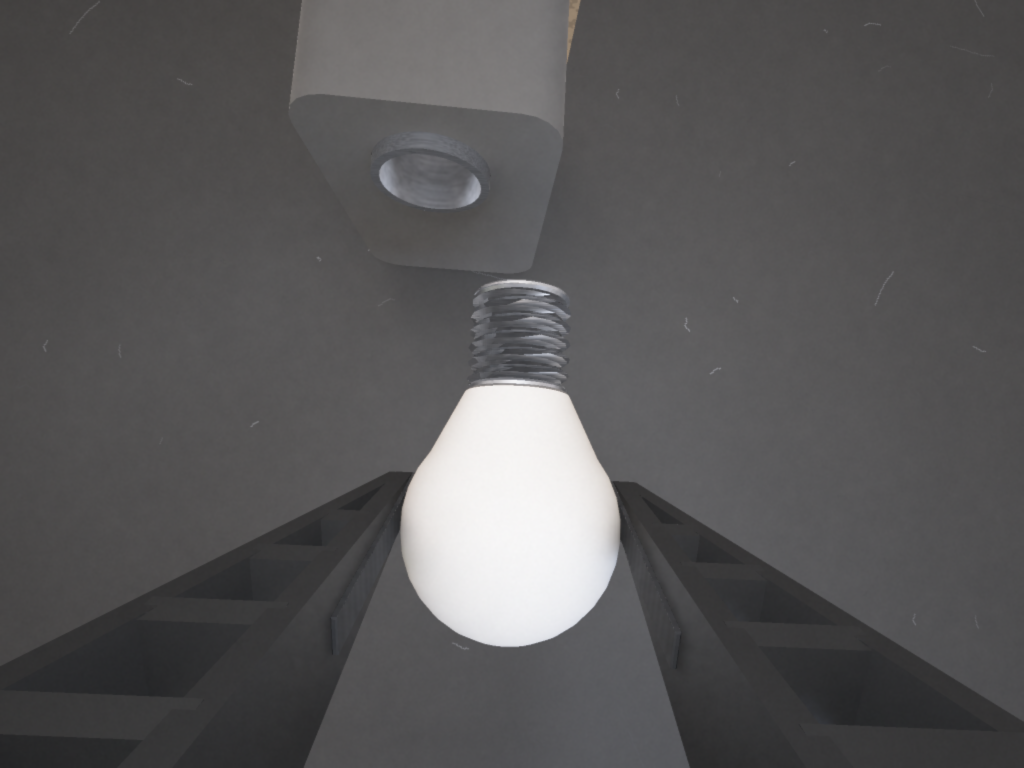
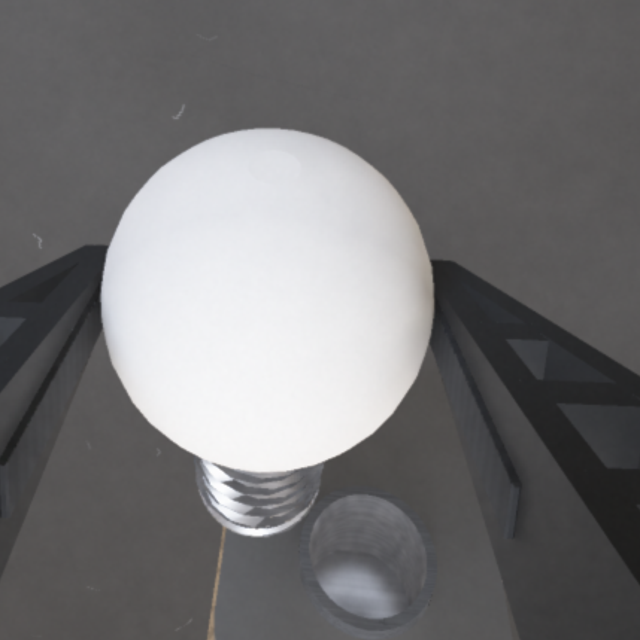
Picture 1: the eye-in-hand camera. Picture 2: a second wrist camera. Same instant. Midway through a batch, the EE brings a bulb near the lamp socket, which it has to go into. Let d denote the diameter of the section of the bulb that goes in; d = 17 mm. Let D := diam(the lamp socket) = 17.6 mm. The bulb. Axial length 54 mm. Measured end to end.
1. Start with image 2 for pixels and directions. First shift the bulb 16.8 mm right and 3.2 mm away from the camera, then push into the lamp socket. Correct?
No. Tilt the bulb's back end 4° away from the camera, pivoting on its leading end. Then make that move, and guide it straight in.
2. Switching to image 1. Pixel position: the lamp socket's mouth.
(431, 184)
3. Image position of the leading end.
(522, 297)
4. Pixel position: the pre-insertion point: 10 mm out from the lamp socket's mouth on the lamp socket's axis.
(426, 238)
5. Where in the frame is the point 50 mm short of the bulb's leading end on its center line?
(506, 611)
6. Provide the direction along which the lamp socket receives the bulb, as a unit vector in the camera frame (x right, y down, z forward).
[0.05, -0.99, 0.12]
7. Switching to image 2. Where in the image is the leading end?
(258, 473)
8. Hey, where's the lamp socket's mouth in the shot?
(368, 552)
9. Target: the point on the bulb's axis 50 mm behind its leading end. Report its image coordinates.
(272, 198)
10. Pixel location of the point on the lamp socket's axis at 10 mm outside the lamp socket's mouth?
(376, 515)
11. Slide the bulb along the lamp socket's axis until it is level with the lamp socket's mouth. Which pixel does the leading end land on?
(254, 549)
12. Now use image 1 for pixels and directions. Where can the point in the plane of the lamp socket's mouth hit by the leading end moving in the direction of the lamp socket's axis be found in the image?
(527, 188)
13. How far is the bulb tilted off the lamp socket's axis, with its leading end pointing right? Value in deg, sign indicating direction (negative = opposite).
0
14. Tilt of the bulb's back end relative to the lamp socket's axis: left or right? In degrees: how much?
0°
